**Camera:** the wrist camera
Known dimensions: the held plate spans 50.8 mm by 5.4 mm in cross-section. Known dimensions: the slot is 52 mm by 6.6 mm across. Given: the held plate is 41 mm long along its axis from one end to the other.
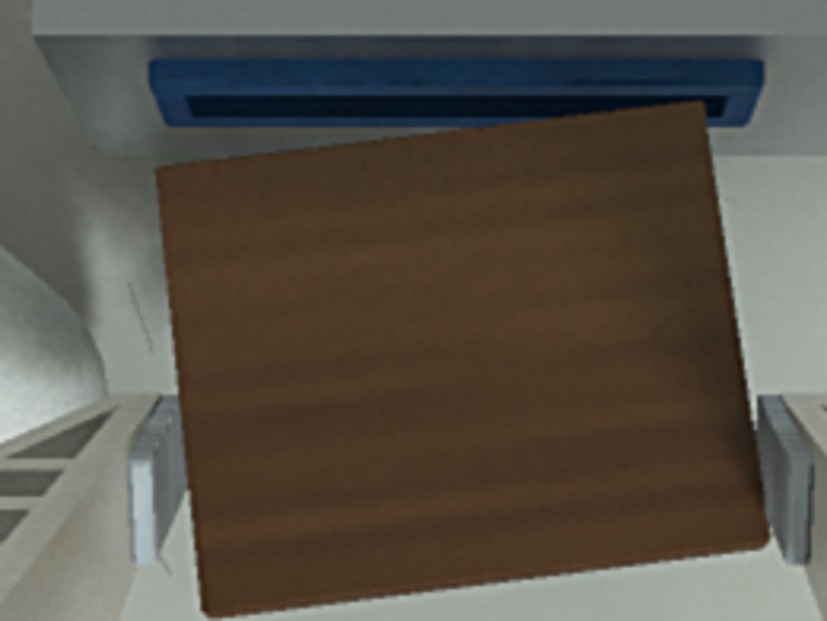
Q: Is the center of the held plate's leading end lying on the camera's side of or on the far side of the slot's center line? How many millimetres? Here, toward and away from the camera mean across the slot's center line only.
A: Camera's side, 6.6 mm

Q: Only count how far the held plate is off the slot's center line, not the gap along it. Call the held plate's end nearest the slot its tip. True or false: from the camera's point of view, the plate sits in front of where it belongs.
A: True

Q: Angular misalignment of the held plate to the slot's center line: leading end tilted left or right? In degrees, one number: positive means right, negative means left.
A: -7

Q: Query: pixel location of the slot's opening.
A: (456, 107)

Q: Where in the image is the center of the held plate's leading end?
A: (430, 142)

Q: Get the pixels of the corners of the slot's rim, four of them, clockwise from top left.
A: (183, 95), (729, 95), (721, 118), (192, 118)

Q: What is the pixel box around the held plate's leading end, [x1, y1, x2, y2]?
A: [154, 99, 703, 184]

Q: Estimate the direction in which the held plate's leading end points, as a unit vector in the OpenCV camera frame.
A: [-0.13, -0.97, 0.18]

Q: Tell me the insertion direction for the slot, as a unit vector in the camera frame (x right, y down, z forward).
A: [0.00, -0.98, 0.18]

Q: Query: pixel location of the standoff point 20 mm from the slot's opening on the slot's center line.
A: (456, 307)

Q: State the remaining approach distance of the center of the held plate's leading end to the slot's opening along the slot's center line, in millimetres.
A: 5.9 mm

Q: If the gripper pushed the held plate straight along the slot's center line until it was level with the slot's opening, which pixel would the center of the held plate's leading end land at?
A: (430, 82)

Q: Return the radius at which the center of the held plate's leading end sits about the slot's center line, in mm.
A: 7.1 mm
